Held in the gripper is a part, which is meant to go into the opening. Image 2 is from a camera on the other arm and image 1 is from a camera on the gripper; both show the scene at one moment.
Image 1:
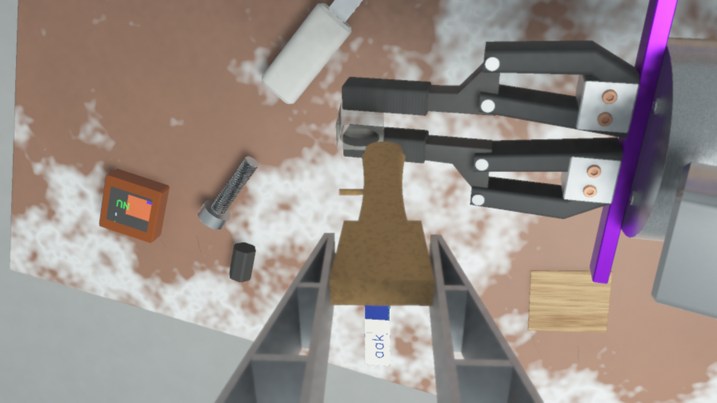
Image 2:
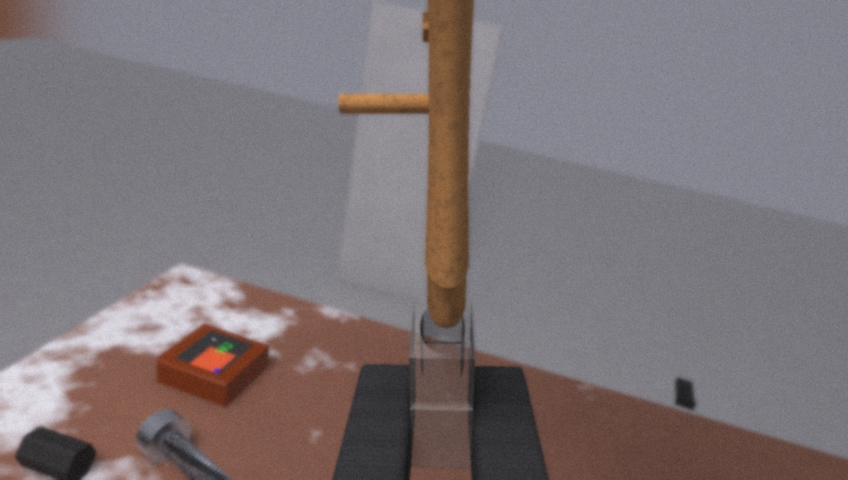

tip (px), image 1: (383, 148)
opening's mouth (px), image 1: (359, 137)
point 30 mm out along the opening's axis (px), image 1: (354, 175)
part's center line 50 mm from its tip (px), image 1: (382, 225)
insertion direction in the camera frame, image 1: [0.06, -0.50, 0.87]
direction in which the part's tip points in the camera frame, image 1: [0.05, -0.50, 0.87]
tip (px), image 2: (446, 303)
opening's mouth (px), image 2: (442, 325)
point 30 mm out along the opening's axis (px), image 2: (444, 143)
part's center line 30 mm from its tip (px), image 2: (449, 87)
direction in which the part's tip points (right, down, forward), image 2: [0.00, 0.88, 0.48]
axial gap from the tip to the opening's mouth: 9.9 mm
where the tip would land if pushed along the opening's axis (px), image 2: (445, 360)
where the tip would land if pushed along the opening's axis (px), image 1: (384, 136)
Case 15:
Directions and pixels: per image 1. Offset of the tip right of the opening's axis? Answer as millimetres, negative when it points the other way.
8.7
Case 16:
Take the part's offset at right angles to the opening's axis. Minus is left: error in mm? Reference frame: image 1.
8.7 mm
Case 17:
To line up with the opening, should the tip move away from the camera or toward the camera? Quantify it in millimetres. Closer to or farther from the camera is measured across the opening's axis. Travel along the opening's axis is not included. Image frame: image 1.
away, 1.2 mm
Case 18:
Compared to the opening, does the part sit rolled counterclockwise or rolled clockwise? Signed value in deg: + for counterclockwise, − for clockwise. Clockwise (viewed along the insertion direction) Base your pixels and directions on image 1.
1
